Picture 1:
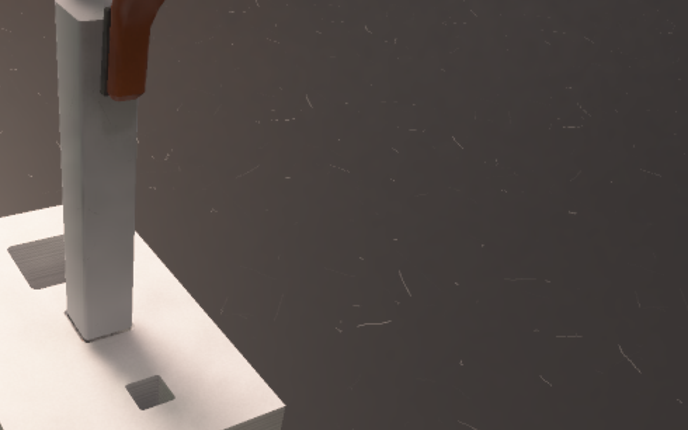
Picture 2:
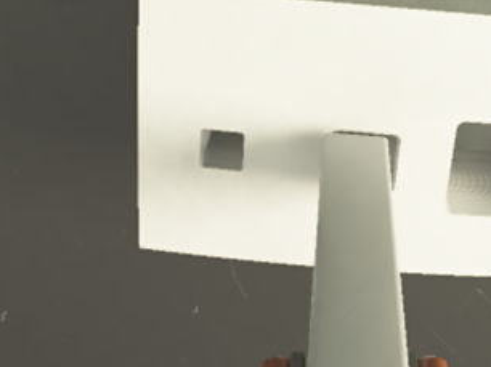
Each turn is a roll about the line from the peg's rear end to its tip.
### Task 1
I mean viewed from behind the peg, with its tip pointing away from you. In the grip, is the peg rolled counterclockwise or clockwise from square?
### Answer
clockwise
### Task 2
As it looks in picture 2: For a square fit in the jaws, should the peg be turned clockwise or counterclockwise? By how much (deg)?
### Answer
5° counterclockwise
